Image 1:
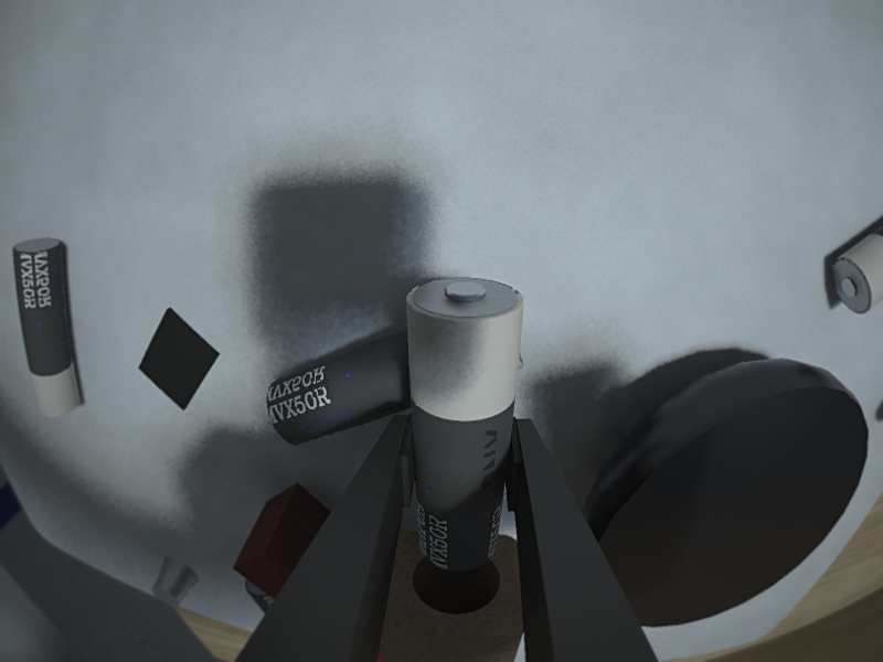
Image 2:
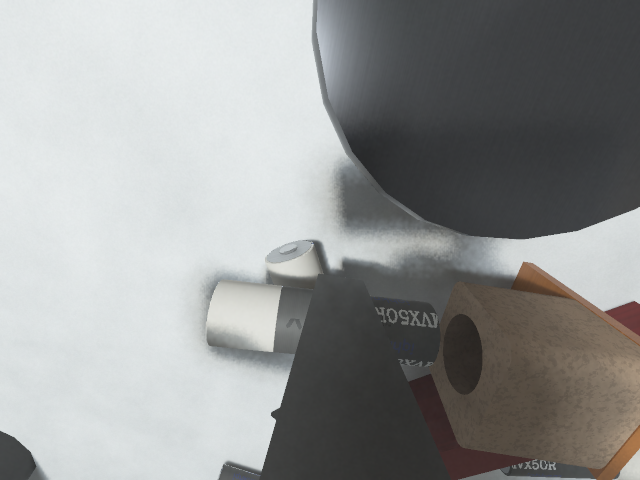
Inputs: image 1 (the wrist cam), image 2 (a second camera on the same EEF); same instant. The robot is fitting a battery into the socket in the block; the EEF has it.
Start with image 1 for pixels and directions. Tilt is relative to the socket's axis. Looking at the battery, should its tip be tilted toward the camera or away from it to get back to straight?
toward
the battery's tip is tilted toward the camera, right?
no
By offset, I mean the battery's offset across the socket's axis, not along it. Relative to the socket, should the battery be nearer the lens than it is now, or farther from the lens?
Nearer
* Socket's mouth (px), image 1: [456, 578]
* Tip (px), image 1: [458, 540]
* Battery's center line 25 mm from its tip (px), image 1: [460, 477]
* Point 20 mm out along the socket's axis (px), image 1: [458, 532]
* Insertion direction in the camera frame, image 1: [0.00, 0.93, 0.37]
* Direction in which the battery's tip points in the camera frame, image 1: [0.00, 0.90, 0.44]
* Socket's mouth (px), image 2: [460, 352]
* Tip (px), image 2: [425, 333]
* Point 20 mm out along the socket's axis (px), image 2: [398, 342]
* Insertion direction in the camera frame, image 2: [0.99, 0.15, 0.00]
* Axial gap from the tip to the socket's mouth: 9.1 mm
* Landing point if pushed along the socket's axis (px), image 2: [452, 337]
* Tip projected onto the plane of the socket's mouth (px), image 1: [457, 560]
